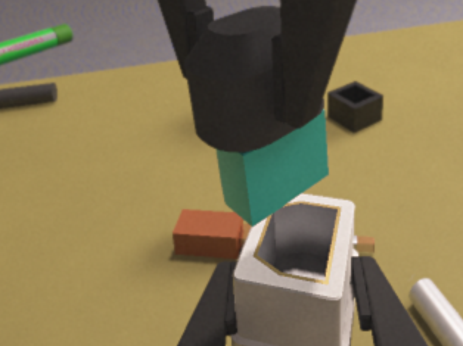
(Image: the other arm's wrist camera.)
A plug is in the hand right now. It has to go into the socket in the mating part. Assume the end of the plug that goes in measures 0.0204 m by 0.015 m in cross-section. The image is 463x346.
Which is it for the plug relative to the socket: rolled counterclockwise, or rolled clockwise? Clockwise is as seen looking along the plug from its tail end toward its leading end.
Clockwise

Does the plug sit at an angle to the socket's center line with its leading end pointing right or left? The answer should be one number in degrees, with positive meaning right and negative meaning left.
3.1

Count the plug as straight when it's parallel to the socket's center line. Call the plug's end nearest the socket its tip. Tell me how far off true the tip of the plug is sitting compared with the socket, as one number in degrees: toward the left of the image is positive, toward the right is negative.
-3.1°

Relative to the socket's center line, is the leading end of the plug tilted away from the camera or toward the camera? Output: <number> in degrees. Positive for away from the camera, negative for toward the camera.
-0.9

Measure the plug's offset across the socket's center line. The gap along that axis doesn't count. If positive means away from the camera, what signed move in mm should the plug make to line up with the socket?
+4.6 mm

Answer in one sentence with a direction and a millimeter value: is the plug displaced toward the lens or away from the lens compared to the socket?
It is displaced 4.6 mm toward the lens.
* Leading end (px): [269, 183]
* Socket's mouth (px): [298, 235]
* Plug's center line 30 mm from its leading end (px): [254, 51]
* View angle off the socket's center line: 45.1 deg
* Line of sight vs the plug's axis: 51.8 deg
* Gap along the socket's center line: 18.9 mm
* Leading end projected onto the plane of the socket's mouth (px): [272, 252]
